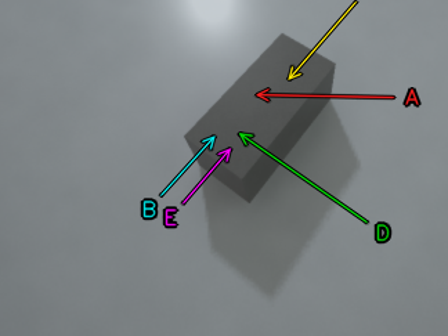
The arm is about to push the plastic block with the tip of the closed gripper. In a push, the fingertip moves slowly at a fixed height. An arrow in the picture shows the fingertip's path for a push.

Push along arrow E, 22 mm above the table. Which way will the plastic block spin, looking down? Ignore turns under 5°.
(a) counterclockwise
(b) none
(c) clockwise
b
